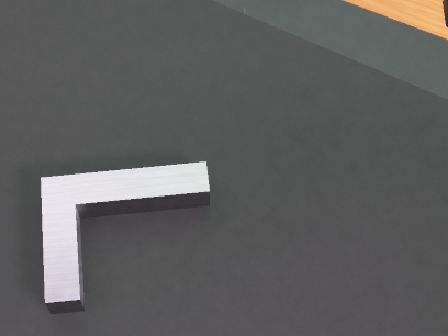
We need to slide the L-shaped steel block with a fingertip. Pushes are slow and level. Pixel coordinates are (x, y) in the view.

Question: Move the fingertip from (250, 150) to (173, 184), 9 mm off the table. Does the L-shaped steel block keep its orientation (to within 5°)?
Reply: Yes.
